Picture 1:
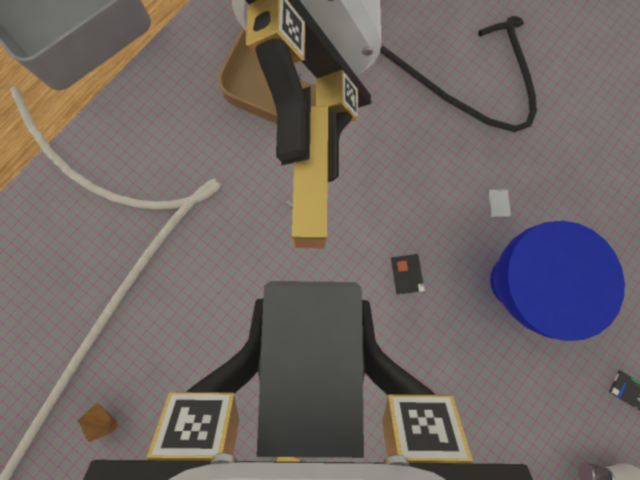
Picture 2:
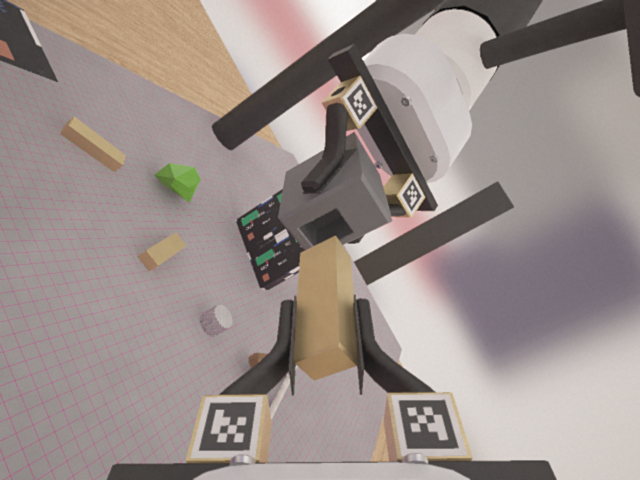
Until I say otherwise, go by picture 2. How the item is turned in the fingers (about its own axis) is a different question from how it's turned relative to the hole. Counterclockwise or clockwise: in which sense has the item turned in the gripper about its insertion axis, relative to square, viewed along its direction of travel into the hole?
Counterclockwise
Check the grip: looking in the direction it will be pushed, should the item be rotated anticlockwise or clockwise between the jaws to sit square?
It should be rotated clockwise between the jaws.
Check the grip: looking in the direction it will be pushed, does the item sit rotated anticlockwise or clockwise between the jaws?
It sits rotated anticlockwise between the jaws.
